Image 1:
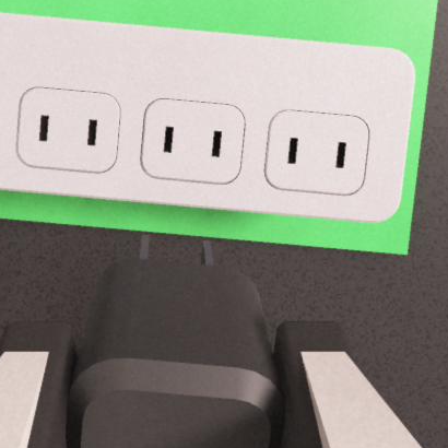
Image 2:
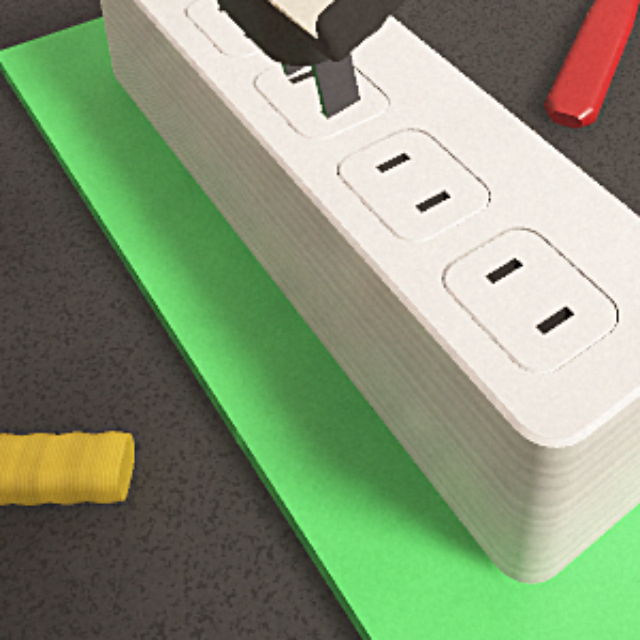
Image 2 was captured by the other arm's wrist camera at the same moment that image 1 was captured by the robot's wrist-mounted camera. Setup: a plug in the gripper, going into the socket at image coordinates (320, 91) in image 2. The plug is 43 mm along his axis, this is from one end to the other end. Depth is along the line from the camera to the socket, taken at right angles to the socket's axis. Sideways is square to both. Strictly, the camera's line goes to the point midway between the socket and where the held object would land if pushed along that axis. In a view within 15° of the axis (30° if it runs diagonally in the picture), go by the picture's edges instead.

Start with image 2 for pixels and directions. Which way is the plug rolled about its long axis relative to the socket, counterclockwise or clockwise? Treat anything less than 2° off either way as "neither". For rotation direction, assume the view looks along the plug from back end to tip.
neither
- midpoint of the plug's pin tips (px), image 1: (174, 250)

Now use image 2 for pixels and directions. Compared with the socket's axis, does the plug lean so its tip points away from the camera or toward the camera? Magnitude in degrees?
away, 6°

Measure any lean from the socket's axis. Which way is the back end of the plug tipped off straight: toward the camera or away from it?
The back end is tipped toward the camera.
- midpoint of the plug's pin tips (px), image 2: (321, 87)

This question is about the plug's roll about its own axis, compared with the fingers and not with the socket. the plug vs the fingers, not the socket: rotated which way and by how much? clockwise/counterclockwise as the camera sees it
clockwise, 6°

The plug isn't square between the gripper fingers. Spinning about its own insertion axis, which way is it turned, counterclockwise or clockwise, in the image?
clockwise

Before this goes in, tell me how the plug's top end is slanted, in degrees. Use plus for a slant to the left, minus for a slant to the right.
+8°
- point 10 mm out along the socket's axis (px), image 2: (319, 53)
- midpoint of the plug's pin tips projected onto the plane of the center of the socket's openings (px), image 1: (174, 205)

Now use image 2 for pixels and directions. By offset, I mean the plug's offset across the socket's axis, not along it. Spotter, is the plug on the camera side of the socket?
Yes

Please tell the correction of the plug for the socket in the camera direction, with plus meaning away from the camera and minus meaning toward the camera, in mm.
+34.4 mm
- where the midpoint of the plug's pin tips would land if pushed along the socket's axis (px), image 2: (326, 211)
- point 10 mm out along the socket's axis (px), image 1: (59, 138)
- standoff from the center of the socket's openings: 28.7 mm
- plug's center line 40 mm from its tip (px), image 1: (174, 422)
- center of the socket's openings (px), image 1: (68, 130)
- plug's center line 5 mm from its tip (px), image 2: (316, 65)
